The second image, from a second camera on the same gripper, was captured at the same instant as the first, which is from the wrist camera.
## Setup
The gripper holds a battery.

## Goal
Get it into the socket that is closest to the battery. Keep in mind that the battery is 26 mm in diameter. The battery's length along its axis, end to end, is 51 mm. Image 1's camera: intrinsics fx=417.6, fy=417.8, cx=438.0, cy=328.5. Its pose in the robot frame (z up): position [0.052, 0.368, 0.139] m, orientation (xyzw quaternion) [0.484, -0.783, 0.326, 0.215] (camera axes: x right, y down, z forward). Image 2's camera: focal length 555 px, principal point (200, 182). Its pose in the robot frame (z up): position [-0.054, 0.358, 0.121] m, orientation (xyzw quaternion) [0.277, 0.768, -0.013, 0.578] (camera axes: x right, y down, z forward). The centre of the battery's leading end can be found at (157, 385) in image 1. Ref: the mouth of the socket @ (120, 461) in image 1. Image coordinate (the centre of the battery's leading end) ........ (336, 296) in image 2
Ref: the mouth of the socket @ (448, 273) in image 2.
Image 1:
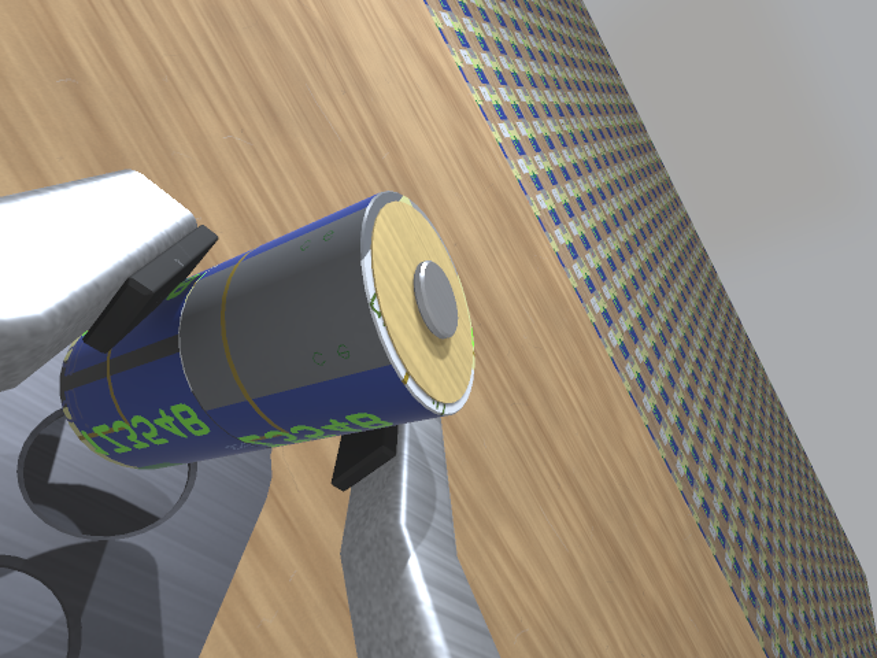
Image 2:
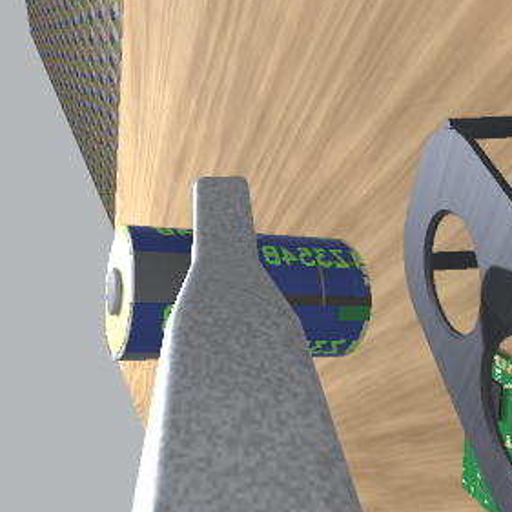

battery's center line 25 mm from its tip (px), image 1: (271, 350)
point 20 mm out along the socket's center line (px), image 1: (172, 407)
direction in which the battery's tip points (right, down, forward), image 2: [0.94, 0.09, 0.33]
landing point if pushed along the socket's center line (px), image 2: (447, 291)
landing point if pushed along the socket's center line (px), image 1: (91, 457)
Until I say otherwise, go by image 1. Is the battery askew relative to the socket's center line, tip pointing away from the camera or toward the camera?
away
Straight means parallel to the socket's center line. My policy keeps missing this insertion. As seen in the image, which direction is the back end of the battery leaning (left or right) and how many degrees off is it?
Right, 18 degrees
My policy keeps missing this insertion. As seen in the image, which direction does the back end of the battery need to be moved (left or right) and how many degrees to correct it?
Left, 18 degrees
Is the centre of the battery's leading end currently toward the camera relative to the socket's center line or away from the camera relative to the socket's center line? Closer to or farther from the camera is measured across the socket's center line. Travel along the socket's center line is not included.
toward
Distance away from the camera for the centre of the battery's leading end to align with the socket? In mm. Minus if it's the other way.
2
